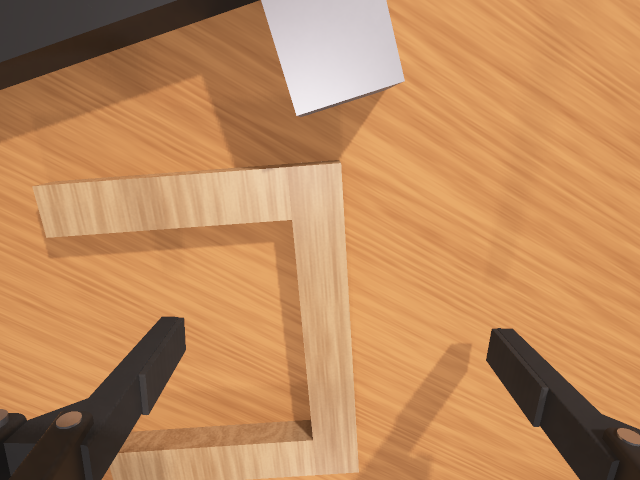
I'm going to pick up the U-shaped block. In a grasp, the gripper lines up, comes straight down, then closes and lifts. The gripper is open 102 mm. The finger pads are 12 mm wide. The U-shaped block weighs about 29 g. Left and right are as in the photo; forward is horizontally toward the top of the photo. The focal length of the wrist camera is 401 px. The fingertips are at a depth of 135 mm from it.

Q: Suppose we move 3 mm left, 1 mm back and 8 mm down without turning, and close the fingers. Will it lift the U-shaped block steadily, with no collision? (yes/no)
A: yes

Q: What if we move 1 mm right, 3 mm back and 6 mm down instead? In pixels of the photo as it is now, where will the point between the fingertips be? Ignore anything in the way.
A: [339, 338]

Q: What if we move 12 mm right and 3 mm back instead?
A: [373, 346]

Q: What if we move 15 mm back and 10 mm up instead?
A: [338, 395]

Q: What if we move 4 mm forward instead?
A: [338, 327]
